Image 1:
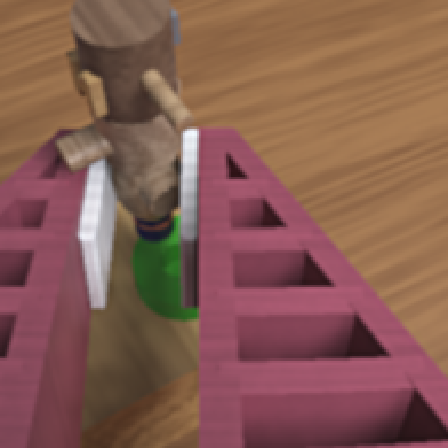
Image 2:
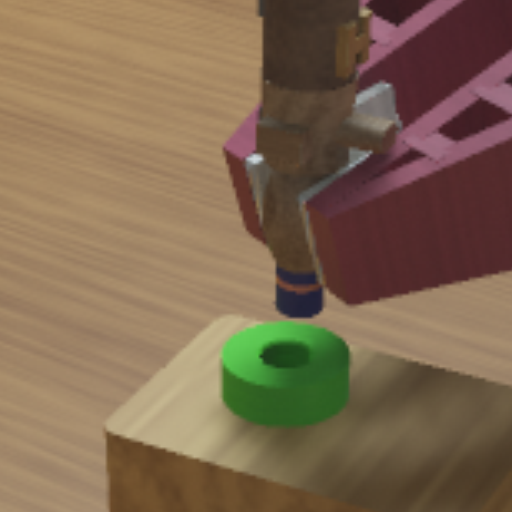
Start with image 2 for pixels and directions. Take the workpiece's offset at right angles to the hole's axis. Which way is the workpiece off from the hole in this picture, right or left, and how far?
Right, 1.6 mm
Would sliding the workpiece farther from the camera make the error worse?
No
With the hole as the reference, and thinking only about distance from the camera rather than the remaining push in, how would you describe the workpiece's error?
Closer to the camera than the target
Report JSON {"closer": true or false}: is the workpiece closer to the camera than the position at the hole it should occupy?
{"closer": true}
